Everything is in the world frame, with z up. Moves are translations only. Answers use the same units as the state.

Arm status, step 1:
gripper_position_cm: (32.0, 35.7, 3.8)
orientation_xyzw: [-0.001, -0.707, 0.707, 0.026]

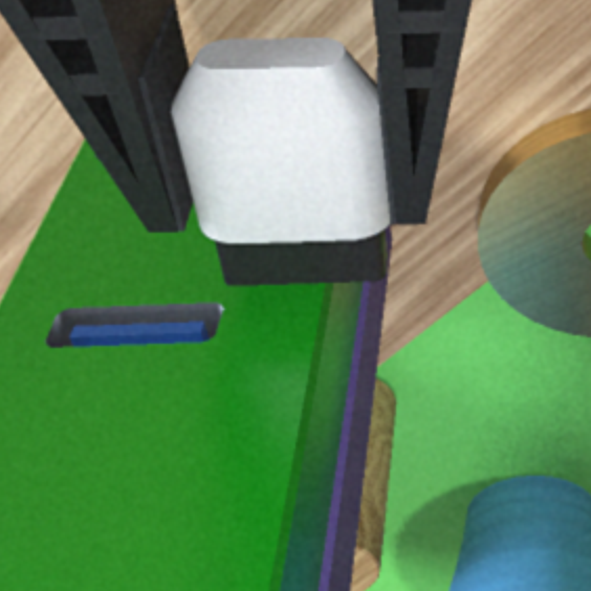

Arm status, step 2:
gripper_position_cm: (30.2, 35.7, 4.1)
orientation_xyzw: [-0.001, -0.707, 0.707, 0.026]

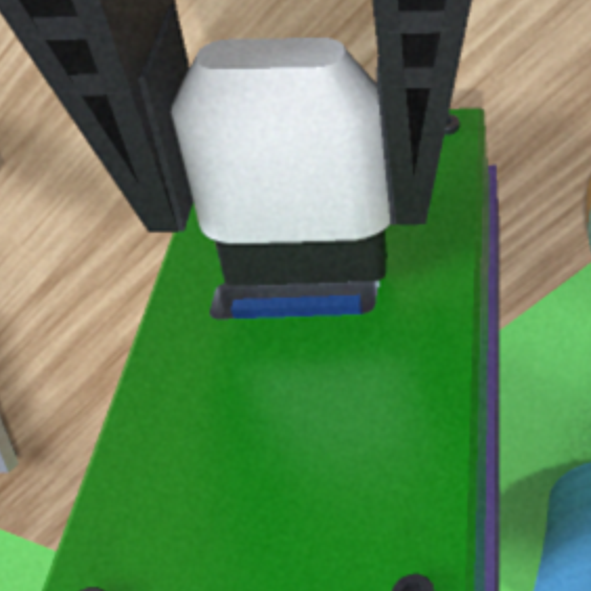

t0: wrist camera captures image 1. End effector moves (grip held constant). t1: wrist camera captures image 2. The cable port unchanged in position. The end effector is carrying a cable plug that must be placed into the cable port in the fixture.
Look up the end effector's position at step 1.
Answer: (32.0, 35.7, 3.8)
